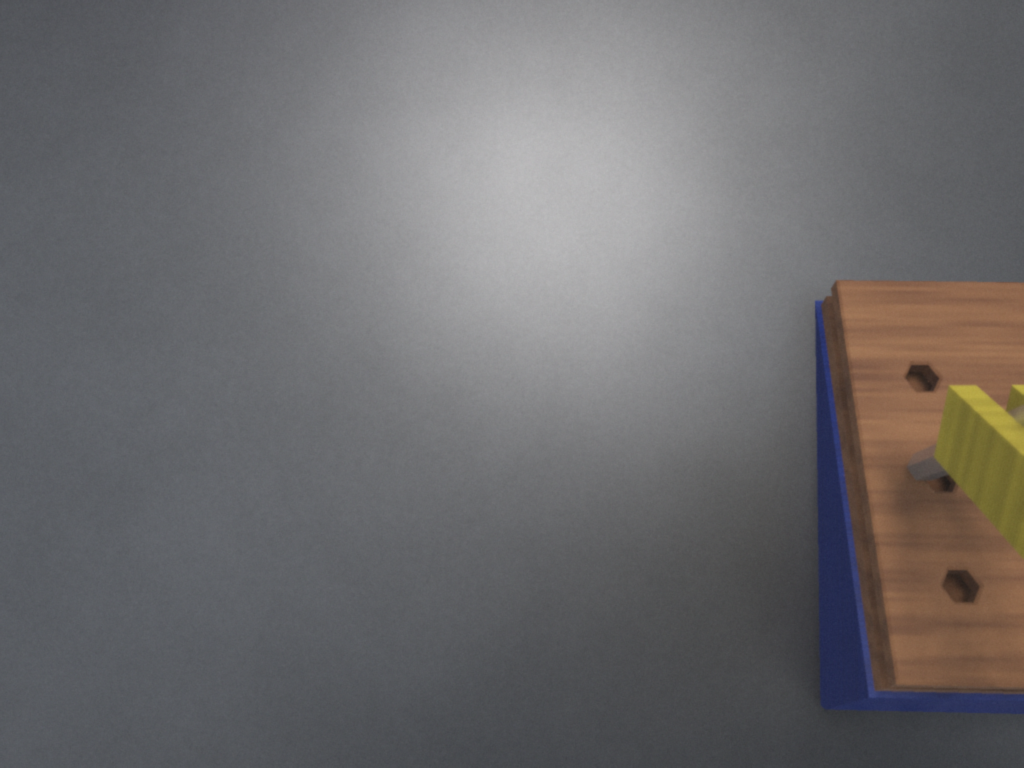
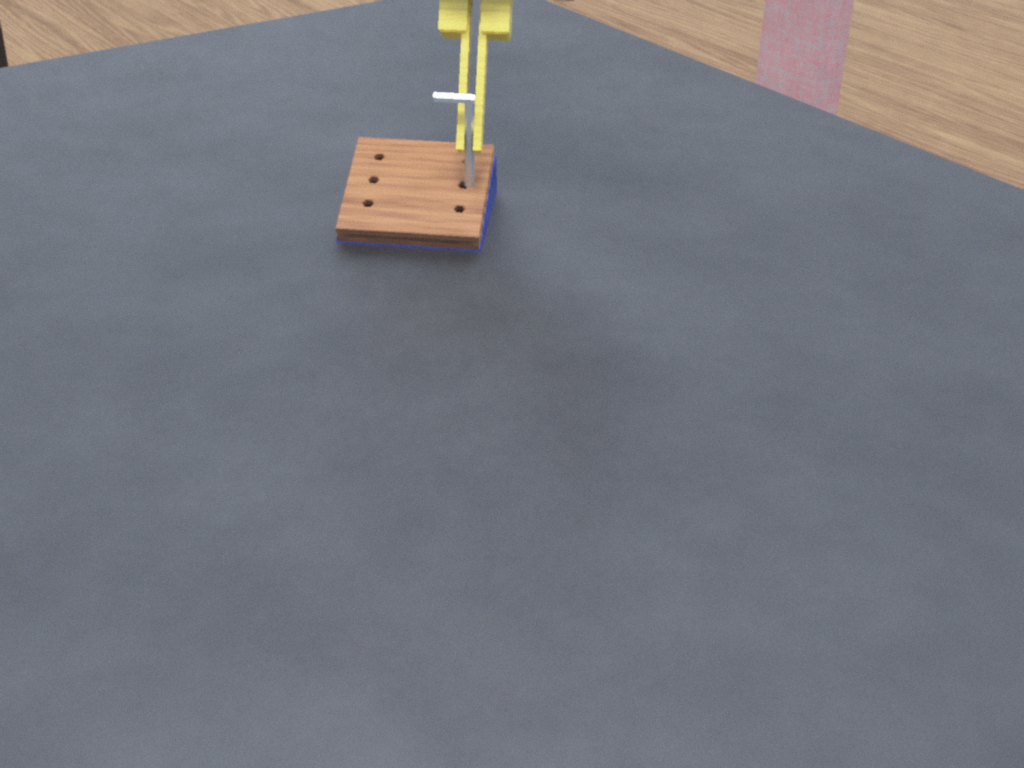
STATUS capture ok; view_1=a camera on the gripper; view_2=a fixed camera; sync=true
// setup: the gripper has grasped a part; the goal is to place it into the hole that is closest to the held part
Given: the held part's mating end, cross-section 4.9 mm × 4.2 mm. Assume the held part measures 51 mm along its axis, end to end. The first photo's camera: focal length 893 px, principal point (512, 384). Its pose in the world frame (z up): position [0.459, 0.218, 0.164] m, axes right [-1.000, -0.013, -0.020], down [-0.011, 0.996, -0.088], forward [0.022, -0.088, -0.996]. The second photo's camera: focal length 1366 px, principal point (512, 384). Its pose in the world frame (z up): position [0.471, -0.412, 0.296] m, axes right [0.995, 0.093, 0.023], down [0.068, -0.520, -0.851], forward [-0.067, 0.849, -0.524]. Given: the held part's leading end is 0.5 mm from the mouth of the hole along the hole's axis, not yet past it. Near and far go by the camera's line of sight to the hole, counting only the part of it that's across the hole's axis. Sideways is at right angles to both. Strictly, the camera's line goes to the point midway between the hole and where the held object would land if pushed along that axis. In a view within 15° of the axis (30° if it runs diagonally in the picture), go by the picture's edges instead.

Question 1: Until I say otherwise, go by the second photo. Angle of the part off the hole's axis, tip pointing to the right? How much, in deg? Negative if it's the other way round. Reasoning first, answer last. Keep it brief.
Tip at (469, 186)
50 mm back along its center line: (469, 97)
If it were straight, that would be at (465, 107)
The difference has a component of 4.3 px to the right
At about 2.11 px/mm, that's 4.3 / 2.11 = 2.0 mm
Its rear end leans asin(2.0 / 50) = 2° that way, so its tip points to the left
Answer: -2
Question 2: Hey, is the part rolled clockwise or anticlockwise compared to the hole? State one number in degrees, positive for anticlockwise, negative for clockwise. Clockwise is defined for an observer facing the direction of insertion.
1
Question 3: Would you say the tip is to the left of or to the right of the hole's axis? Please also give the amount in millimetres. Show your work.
Tip at (469, 186), hole at (463, 184)
Gap along the axis ≈ 0.5 mm
Pushed straight in, it lands at (469, 186)
Its miss has a component of 5.9 px to the right
Scale that way ≈ 2.0 px/mm
Offset = 5.9 / 2.0 = 3.0 mm
Answer: Right, 3.0 mm
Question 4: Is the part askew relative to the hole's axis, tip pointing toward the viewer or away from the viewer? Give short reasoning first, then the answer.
If it were straight, the part would be seen about 47° from end-on
It's seen about 57° from end-on
Its rear end leans 57 - 47 = 10° away from the viewer, so its tip points toward the viewer
Answer: Toward
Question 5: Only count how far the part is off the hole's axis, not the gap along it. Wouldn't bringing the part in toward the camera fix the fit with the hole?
No
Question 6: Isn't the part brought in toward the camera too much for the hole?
Yes
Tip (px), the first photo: (921, 467)
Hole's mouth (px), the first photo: (941, 475)
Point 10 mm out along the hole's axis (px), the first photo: (970, 454)
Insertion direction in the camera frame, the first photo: [0.01, 0.42, 0.91]
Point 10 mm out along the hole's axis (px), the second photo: (462, 169)
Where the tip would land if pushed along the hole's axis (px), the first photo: (920, 468)
